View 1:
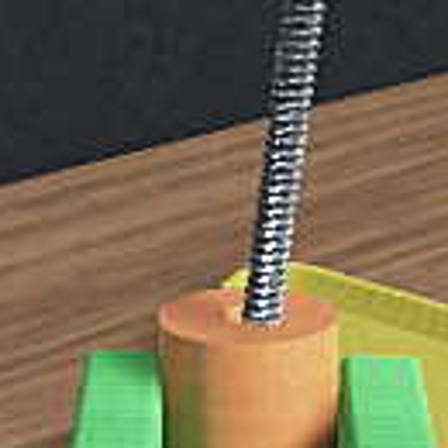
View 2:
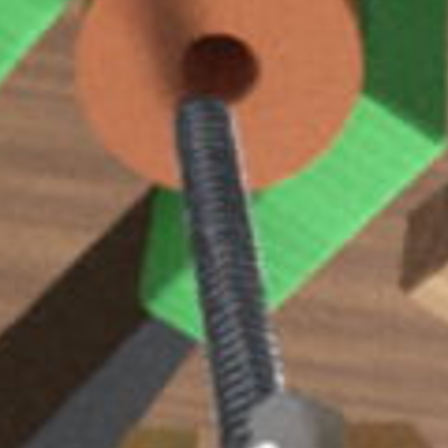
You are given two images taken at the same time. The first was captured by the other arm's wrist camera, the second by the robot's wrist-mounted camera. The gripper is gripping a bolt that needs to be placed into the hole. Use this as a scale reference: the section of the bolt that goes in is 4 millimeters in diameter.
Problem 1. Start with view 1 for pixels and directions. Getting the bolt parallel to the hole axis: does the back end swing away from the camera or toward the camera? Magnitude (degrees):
Away, 1 deg
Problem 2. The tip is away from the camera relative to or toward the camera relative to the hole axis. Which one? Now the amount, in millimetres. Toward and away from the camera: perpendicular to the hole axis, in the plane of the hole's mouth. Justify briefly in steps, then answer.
View 1: tip at (260, 320), hole at (248, 314)
View 2: tip at (201, 119), hole at (218, 68)
Let g be the gap along the axis, d the offset away from view 1's camera, and s the offset to the right in view 1
s ≈ 1.2 mm
In view 1 it looks -0.7 mm out along the axis: 0.95 g + 0.32 d = -0.7
In view 2 it looks 3.2 mm out along the axis: 0.42 g - 0.73 d + 0.54 s = 3.2
Solving: g = 0.4 mm, d = -3.3 mm
So: Toward, 3.3 mm
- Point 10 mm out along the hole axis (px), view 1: (246, 215)
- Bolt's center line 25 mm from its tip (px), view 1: (295, 63)
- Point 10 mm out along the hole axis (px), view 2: (217, 141)
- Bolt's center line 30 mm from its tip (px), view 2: (253, 422)
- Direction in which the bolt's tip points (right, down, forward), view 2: [-0.10, -0.59, 0.80]
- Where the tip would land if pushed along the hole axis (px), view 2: (201, 116)
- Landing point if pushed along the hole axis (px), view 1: (260, 324)
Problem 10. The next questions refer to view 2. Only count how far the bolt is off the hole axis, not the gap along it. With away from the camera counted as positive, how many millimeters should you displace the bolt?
-3.3 mm
